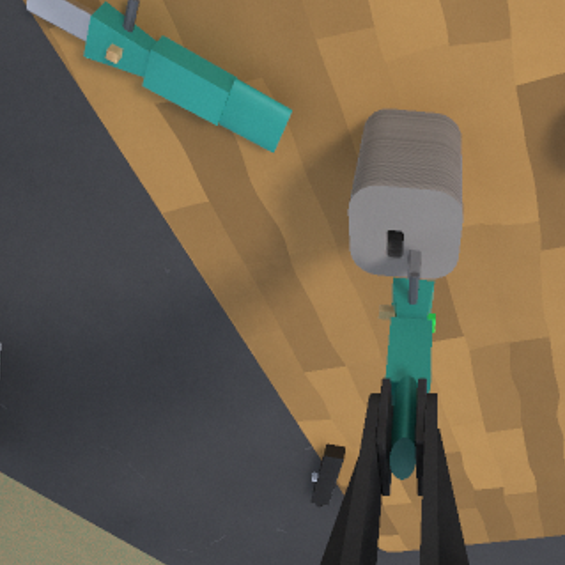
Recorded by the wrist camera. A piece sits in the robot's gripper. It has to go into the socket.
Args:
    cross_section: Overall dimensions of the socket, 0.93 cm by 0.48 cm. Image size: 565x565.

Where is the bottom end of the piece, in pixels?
[414, 261]
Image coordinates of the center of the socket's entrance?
[394, 245]
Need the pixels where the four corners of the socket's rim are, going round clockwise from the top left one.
[386, 230], [403, 232], [402, 259], [386, 257]
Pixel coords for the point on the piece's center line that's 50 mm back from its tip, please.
[407, 393]
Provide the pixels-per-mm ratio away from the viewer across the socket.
2.9
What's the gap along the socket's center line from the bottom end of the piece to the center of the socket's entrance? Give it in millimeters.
3.4 mm
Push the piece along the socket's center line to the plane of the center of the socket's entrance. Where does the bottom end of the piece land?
[415, 253]
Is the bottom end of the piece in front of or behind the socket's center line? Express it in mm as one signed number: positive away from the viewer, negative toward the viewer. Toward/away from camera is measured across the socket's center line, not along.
2.3
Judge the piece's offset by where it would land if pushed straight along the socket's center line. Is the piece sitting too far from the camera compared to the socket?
Yes
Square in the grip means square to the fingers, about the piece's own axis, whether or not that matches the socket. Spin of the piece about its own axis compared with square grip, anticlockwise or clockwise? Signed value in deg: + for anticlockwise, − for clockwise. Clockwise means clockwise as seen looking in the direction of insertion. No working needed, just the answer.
-5
